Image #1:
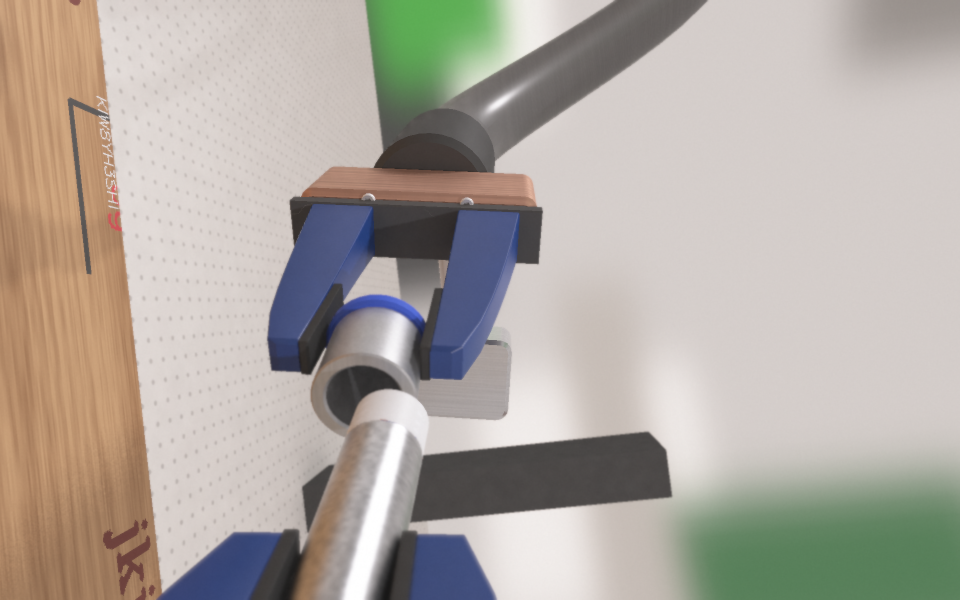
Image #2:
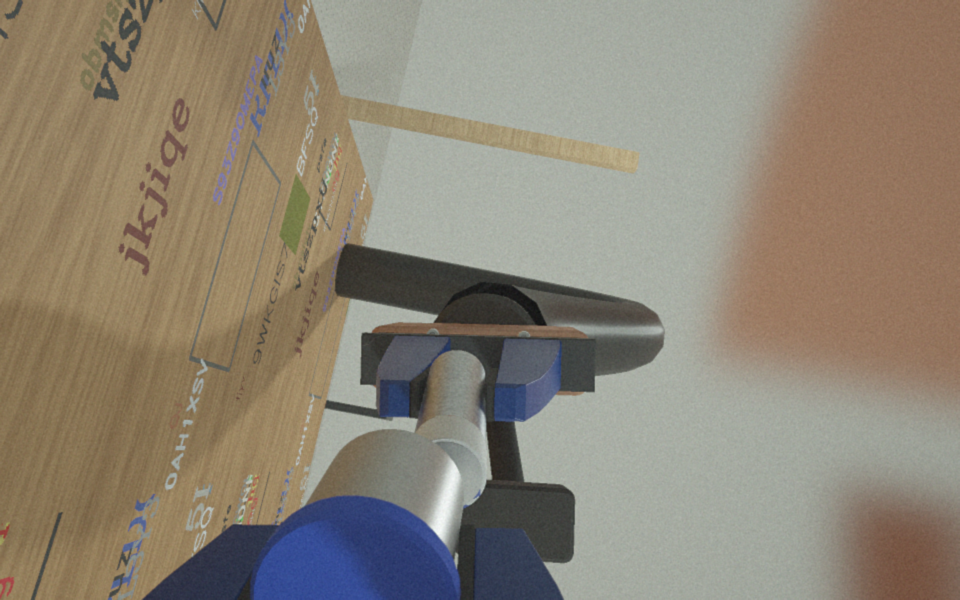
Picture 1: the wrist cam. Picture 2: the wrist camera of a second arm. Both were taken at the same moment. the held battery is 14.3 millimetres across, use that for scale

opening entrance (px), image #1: (363, 399)
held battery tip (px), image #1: (392, 419)
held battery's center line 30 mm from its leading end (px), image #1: (357, 540)
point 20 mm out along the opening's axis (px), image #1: (346, 464)
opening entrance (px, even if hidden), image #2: (395, 492)
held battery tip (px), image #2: (445, 476)
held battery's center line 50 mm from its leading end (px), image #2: (457, 376)
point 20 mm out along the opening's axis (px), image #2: (415, 437)
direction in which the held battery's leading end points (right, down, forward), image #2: [0.00, 0.22, -0.97]
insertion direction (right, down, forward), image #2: [-0.06, 0.22, -0.97]
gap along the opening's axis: 9.4 mm
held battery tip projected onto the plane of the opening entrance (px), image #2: (438, 505)
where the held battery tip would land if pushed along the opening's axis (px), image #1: (397, 392)
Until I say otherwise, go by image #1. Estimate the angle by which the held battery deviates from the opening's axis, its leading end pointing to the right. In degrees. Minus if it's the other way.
3
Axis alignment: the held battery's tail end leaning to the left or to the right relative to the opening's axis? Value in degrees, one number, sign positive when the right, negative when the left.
-3
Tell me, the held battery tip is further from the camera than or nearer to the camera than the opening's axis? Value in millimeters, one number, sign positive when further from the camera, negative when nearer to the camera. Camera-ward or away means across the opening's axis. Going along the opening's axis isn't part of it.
-3.5
